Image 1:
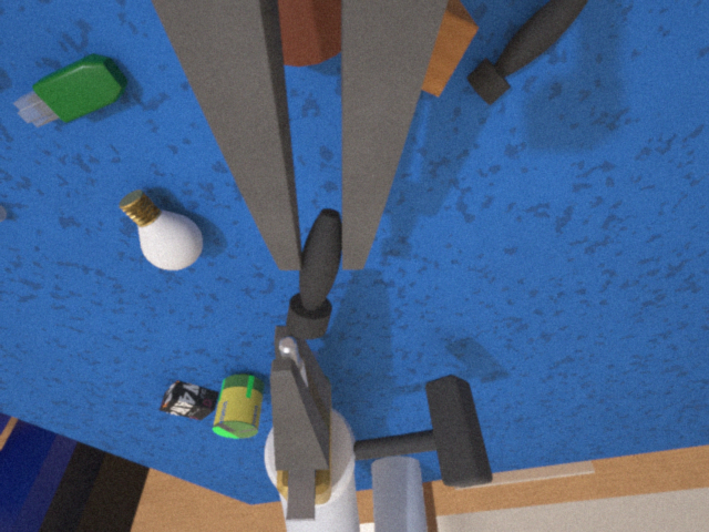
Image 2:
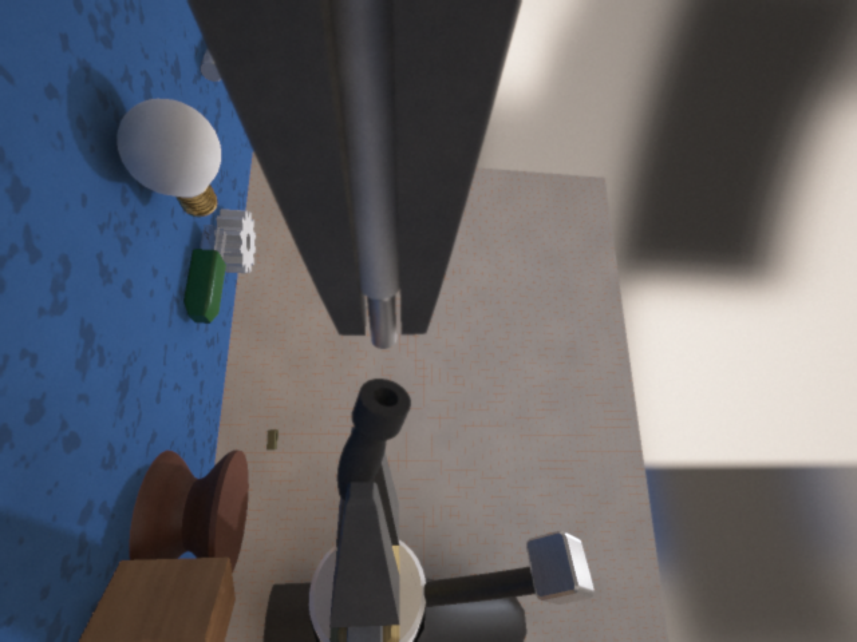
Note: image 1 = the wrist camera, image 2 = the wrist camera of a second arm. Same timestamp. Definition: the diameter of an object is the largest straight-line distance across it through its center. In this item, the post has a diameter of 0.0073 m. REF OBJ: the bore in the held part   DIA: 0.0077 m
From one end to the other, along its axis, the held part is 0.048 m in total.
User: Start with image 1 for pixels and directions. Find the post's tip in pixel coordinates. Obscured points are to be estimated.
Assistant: [287, 342]
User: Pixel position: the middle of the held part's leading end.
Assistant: [306, 325]
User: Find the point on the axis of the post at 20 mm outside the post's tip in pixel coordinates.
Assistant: [281, 318]
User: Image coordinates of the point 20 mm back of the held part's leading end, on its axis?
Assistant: [315, 283]
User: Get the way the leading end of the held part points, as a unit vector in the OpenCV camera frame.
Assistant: [-0.22, 0.81, 0.54]
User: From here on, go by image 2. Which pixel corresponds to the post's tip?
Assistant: [384, 341]
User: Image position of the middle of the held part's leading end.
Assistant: [385, 396]
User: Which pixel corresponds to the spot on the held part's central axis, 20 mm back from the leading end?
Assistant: [368, 440]
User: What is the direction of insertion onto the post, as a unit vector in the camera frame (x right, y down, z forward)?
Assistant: [0.03, -0.66, -0.75]
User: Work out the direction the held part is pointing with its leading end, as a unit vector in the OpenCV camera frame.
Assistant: [0.33, -0.78, -0.54]
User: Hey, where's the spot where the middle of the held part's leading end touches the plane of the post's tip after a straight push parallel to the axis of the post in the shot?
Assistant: [383, 367]
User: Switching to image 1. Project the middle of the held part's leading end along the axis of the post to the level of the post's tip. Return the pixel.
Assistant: [309, 342]
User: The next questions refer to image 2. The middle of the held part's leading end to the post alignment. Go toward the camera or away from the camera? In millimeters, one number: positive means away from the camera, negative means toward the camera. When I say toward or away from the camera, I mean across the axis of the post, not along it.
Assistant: 9
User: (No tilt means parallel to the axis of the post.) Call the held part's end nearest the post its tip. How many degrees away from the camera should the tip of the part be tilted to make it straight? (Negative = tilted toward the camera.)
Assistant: -11°
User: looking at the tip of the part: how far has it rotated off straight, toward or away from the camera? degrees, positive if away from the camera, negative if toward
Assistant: +11°
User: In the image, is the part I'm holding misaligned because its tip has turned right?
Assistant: Yes
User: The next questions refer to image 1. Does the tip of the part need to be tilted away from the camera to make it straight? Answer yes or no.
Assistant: yes
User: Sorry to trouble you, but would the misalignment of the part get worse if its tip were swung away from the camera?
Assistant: No
